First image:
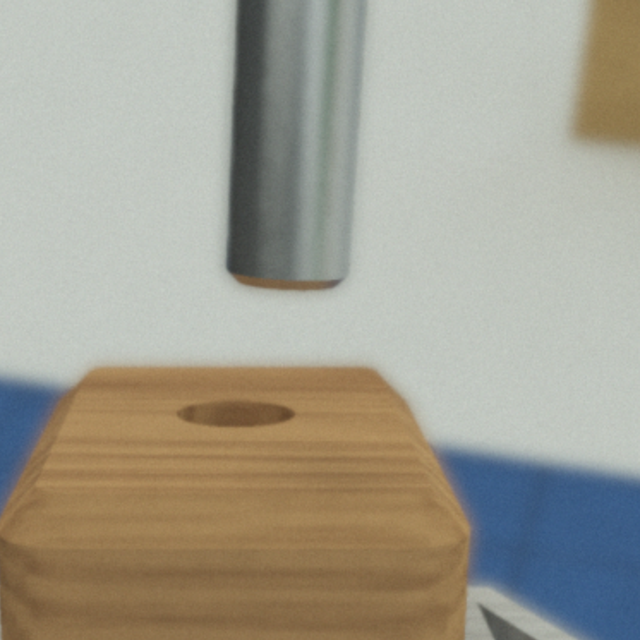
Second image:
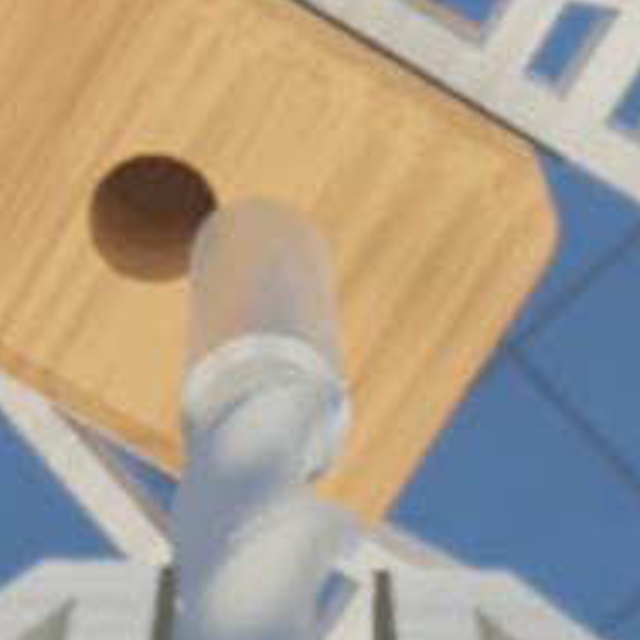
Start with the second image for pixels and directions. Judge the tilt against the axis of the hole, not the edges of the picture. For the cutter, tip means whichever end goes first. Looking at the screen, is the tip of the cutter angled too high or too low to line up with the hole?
Too low

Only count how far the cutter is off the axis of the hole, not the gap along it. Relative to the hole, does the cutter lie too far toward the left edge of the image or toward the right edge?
It lies too far toward the right edge.

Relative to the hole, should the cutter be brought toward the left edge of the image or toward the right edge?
It should be brought toward the left edge.
